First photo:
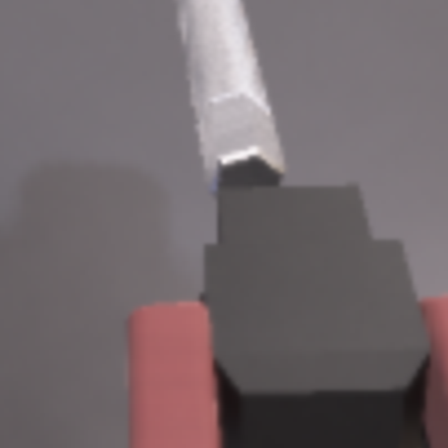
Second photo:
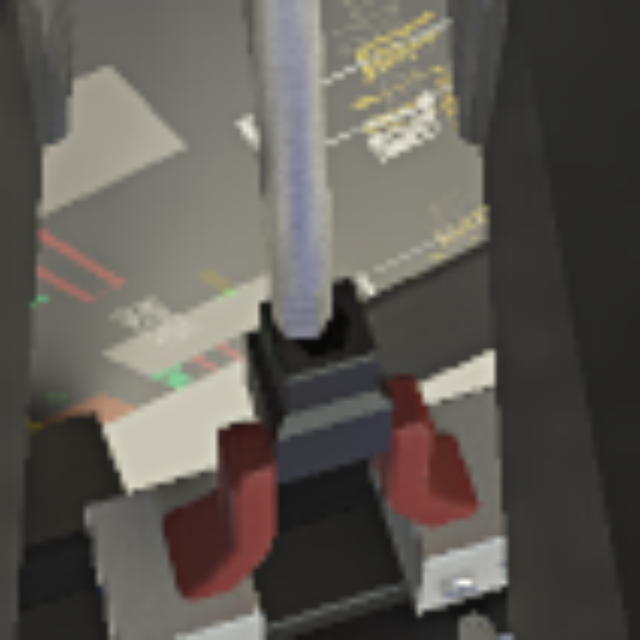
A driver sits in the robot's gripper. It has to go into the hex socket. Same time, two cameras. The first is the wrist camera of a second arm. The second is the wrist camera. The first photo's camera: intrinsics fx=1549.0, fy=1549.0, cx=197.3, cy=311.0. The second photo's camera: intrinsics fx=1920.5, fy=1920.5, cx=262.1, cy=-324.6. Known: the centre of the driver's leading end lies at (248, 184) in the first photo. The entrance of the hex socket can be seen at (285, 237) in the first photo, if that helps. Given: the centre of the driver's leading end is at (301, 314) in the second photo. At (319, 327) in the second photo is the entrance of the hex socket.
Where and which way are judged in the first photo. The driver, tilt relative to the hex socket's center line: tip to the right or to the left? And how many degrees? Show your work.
Tip at (248, 184)
30 mm back along its center line: (214, 29)
If it were straight, that would be at (225, 18)
The difference has a component of 13.0 px to the left
At about 10.75 px/mm, that's 13.0 / 10.75 = 1.2 mm
Its rear end leans asin(1.2 / 30) = 2° that way, so its tip points to the right
Answer: 2° right
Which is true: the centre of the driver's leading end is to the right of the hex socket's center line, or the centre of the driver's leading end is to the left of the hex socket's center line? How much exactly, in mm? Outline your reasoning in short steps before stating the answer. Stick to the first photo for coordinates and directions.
Tip at (248, 184), hex socket at (285, 237)
Gap along the axis ≈ 6.3 mm
Pushed straight in, it lands at (254, 227)
Its miss has a component of 29.8 px to the left
Scale that way ≈ 13.53 px/mm
Offset = 29.8 / 13.53 = 2.2 mm
Answer: 2.2 mm left
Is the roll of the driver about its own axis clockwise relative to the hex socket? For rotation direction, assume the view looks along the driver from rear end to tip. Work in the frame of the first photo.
Yes
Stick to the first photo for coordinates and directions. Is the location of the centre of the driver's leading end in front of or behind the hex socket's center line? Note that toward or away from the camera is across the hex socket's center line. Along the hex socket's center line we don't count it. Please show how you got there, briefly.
The first photo: tip at (248, 184), hex socket at (285, 237)
The second photo: tip at (301, 314), hex socket at (319, 327)
Let g be the gap along the axis, d the offset away from the first photo's camera, and s the offset to the right in the first photo
s ≈ -2.2 mm
In the first photo it looks 4.6 mm out along the axis: 0.55 g - 0.84 d - 0.01 s = 4.6
In the second photo it looks 1.1 mm out along the axis: 0.42 g + 0.89 d + 0.18 s = 1.1
Solving: g = 6.3 mm, d = -1.3 mm
Answer: In front
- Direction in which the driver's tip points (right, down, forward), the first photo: [0.08, 0.55, -0.83]
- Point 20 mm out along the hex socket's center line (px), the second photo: (324, 235)
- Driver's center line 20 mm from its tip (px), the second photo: (295, 214)
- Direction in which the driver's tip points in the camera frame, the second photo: [0.04, 0.71, 0.70]
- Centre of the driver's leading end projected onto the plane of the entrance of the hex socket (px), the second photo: (300, 342)
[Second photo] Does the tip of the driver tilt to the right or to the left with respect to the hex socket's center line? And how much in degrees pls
3° right
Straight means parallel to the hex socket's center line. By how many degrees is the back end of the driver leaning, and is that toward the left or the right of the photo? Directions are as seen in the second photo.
3°, toward the left.
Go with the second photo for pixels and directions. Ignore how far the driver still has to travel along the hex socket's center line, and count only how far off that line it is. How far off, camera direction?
1.7 mm too close to the camera.
